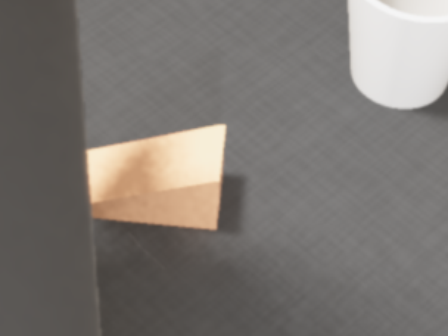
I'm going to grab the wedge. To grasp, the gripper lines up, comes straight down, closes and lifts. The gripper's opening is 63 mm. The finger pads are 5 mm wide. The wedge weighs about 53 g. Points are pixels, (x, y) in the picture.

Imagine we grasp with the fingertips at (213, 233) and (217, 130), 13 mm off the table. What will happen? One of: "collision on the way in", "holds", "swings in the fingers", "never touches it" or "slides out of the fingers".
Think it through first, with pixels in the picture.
Way in: clear.
The fingers overlap it by 26 mm from their tips.
Width at the pads: 33 mm
Once gripped, the pads press on it head-on.
Weight: about 53 g
Center of mass: (160, 179), 28 mm horizontally from the middle of where it's gripped
The pads can hold that.
Answer: holds
